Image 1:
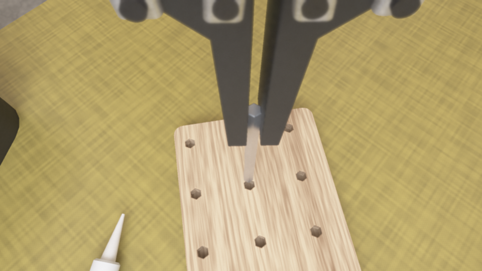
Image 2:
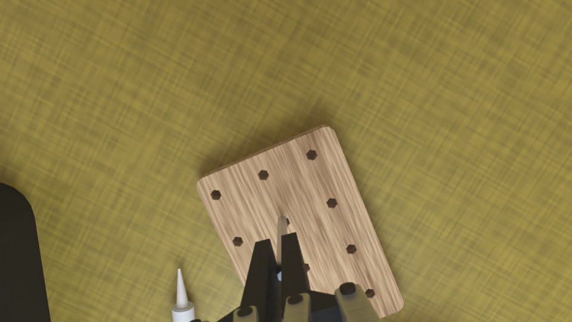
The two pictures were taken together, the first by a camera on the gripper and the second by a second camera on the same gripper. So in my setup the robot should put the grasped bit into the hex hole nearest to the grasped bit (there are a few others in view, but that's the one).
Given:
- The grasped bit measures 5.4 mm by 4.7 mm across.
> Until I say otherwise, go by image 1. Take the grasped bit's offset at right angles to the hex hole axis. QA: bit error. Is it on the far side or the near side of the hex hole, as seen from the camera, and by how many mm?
Far side, 3 mm
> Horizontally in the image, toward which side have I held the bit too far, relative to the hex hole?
The left.
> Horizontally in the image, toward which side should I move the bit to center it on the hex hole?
The right.
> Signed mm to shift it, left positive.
-1 mm
